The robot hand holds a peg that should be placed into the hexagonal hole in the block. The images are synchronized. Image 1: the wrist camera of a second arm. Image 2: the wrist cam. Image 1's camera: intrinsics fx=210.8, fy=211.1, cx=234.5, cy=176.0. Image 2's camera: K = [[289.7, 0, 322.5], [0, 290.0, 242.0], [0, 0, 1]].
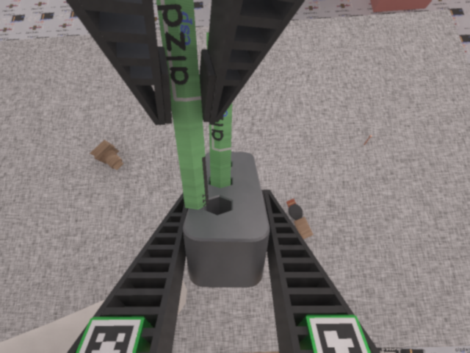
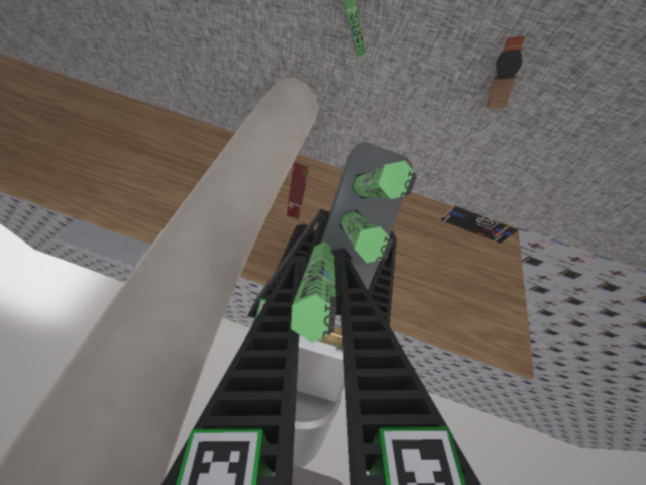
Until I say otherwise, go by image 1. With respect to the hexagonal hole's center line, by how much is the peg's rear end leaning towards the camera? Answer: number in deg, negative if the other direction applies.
-1
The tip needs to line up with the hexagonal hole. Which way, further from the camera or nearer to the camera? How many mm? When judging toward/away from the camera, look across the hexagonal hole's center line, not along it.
nearer, 2.5 mm
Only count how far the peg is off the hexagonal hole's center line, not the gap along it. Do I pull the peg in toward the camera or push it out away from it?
Pull it in toward the camera, 2.5 mm.
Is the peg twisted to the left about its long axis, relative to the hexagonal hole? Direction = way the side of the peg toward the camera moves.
no
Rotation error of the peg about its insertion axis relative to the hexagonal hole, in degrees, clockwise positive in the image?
-14
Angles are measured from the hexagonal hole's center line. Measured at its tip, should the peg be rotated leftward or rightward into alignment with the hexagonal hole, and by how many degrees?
Leftward, 2°
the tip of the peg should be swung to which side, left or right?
left
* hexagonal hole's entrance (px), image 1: (218, 204)
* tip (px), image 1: (196, 201)
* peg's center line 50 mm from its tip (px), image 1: (184, 87)
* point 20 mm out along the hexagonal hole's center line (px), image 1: (218, 166)
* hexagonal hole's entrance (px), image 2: (340, 259)
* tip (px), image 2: (323, 252)
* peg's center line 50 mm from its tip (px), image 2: (320, 274)
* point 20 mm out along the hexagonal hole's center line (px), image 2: (342, 268)
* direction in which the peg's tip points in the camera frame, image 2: [0.03, -0.14, 0.99]
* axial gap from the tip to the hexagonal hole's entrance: 0.4 mm
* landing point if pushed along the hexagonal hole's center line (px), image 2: (323, 252)
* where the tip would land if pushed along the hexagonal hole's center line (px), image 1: (196, 202)
